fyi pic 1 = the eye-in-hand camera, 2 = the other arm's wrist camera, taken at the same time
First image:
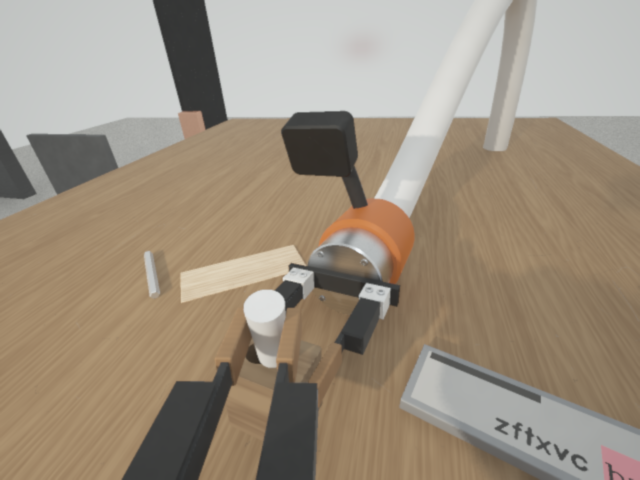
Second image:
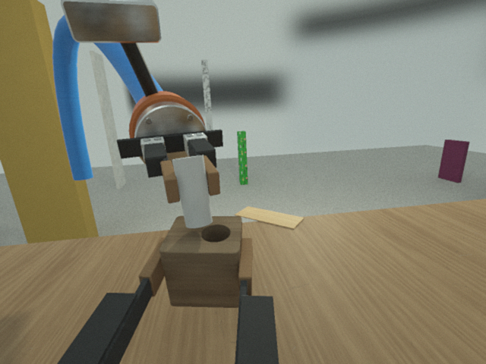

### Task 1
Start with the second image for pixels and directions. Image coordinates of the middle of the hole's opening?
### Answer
[215, 232]

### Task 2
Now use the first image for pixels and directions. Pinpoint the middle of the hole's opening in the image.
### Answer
[261, 351]

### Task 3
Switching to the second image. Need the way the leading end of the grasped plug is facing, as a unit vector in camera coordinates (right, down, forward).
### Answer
[0.14, 0.98, 0.15]

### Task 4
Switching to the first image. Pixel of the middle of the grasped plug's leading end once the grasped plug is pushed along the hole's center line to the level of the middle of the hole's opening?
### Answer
[274, 360]

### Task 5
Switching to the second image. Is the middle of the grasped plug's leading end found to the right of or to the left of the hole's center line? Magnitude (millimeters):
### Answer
left, 8.5 mm

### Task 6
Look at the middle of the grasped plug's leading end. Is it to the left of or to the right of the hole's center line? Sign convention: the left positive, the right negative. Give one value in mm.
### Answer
8.5

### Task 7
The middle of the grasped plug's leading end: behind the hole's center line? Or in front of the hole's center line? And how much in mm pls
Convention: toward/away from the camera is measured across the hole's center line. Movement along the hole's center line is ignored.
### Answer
behind, 4.3 mm

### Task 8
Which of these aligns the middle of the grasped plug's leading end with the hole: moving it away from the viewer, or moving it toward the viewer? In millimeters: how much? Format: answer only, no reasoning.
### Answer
toward, 4.3 mm

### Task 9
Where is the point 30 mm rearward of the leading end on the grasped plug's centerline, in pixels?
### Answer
[190, 170]

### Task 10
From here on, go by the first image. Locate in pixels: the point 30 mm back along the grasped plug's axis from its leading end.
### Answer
[266, 315]

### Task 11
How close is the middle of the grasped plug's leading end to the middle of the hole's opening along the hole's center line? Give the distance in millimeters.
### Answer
4.6 mm

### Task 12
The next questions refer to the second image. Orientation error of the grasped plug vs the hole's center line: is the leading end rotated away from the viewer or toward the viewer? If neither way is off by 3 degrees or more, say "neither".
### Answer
toward

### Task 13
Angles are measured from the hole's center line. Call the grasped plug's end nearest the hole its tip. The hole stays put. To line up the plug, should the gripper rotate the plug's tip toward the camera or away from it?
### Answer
Rotate the tip 16.9° away from the camera.

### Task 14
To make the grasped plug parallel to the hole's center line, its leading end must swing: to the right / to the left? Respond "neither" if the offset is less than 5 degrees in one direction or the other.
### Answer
neither

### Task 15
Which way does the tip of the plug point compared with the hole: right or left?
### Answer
Right

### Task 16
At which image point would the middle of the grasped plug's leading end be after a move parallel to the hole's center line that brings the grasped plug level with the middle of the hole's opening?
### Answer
[200, 230]

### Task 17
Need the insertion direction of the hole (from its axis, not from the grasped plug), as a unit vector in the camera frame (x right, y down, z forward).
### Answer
[0.02, 0.91, 0.42]

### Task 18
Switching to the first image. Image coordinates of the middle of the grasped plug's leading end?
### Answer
[273, 353]

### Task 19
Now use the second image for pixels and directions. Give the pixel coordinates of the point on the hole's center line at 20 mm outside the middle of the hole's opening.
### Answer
[213, 201]

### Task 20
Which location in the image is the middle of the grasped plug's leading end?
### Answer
[199, 223]

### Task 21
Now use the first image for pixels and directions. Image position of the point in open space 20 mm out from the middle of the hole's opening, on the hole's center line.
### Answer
[257, 319]

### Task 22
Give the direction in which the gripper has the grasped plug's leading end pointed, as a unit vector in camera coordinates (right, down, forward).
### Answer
[0.01, 0.76, 0.65]

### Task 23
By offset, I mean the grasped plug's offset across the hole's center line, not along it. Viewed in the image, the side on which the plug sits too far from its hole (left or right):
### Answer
Right

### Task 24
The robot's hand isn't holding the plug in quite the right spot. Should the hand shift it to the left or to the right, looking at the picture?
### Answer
It should shift it to the left.
